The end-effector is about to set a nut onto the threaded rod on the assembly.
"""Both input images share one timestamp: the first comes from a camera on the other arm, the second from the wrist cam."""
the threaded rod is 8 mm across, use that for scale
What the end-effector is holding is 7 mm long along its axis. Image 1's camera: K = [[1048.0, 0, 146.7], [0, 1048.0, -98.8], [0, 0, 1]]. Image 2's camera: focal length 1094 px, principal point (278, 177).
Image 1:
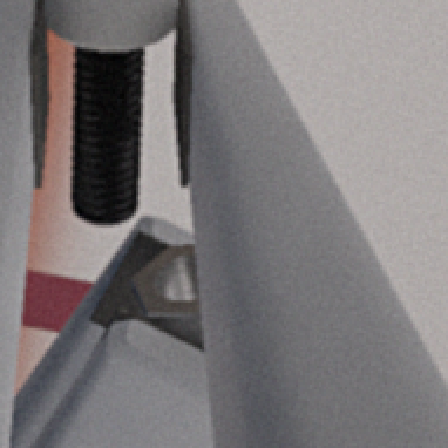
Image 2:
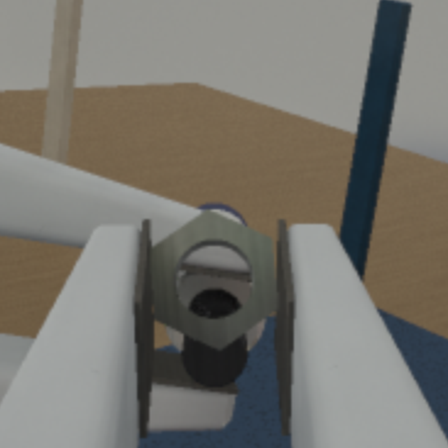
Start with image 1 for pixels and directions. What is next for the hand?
Tilt the nut's rear end 14° left, pivoting on its leading end. Move the nut 10 mm left and 1 mm away from the camera. Then push it straight on.

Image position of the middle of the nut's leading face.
(189, 276)

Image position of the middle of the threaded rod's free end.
(104, 207)

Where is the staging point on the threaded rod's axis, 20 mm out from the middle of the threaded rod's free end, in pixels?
(100, 349)

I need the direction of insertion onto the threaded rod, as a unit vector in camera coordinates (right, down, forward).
[0.04, -0.95, -0.32]

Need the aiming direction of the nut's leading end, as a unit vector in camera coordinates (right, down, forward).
[-0.20, -0.94, -0.27]

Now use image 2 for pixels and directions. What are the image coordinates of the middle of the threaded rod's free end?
(214, 356)

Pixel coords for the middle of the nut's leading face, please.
(214, 283)

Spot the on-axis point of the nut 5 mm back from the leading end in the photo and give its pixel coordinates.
(214, 280)

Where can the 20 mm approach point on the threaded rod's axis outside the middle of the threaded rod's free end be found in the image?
(215, 405)

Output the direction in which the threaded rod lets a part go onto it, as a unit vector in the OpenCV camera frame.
[-0.06, -0.09, 0.99]

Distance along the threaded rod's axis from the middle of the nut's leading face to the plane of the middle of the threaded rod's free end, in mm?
8 mm

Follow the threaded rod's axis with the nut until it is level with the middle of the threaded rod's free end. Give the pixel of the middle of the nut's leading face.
(214, 270)

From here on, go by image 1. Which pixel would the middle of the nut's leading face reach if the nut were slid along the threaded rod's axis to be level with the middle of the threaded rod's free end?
(193, 218)

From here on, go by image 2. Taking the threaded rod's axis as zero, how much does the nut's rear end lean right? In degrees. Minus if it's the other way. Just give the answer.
0

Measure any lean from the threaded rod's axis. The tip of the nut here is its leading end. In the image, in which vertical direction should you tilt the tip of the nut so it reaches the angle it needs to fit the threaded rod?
Up

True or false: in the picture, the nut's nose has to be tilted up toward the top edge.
True
